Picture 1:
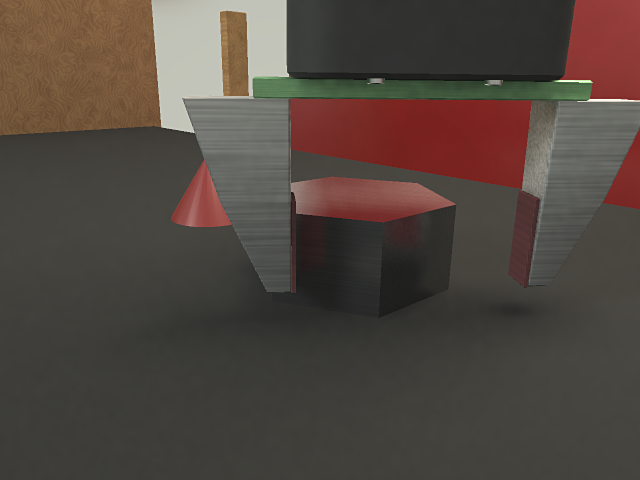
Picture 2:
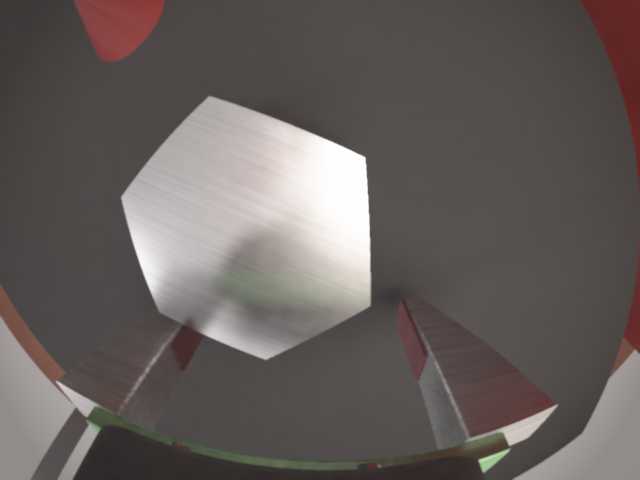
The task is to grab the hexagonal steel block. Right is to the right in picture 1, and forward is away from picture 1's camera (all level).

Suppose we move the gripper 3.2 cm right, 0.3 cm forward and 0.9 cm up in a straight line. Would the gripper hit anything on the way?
Yes
